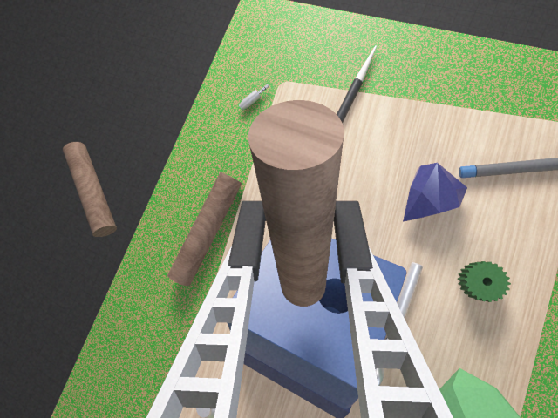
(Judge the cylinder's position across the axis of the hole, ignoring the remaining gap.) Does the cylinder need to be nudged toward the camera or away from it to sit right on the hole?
Away from it
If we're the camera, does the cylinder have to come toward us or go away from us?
away from us
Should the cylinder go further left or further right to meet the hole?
right
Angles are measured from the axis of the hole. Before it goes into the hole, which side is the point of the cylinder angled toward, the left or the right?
It's angled toward the right.
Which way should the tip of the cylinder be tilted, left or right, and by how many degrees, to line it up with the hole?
Left, 2 degrees
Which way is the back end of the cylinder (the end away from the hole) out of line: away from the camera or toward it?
Toward it
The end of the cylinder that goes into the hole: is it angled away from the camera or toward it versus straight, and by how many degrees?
Away from the camera, 8°
